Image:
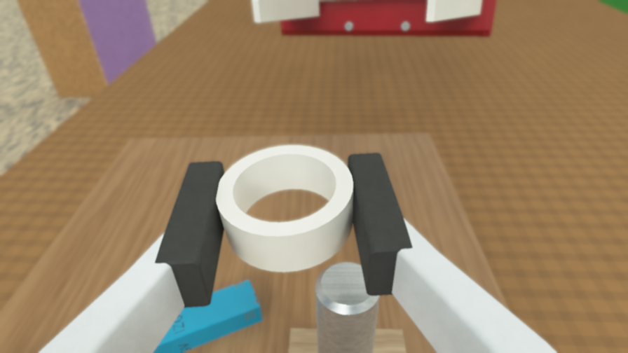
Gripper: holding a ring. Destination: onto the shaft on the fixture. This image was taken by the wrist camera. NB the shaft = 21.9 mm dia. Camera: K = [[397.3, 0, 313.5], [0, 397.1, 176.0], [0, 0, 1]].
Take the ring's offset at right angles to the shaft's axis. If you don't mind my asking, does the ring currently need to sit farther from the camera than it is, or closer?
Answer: closer

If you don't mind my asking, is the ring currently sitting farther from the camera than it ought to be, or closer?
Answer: farther

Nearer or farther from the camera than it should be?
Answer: farther

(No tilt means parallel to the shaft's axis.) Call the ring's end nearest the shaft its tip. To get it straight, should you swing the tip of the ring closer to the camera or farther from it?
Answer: closer

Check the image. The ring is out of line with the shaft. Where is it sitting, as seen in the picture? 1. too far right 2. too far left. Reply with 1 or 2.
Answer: 2

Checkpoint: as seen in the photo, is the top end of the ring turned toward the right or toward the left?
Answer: left

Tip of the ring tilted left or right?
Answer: Right

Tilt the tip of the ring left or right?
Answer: Left
